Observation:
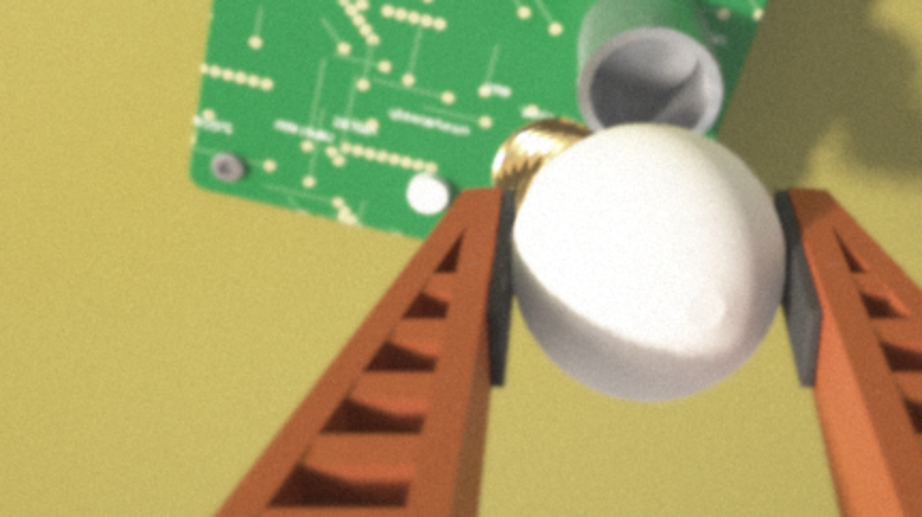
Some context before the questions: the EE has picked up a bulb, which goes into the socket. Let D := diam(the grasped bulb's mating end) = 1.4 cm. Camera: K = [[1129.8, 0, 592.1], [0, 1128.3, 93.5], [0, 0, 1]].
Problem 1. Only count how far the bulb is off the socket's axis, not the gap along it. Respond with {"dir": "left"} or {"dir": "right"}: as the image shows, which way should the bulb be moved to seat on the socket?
{"dir": "right"}
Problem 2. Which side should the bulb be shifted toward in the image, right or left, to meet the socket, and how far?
Right, 11.9 mm
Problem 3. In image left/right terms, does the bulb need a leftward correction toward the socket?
No
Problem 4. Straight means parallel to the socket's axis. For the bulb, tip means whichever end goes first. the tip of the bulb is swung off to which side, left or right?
left
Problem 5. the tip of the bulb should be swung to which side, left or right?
right
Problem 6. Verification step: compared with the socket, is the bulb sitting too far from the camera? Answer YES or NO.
YES
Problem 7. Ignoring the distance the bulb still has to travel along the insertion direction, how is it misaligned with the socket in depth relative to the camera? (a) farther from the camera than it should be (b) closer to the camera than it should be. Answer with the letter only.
a
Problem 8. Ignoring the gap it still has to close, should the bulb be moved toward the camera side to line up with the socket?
Yes
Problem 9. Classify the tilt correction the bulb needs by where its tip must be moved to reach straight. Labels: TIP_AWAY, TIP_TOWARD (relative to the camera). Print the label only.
TIP_TOWARD
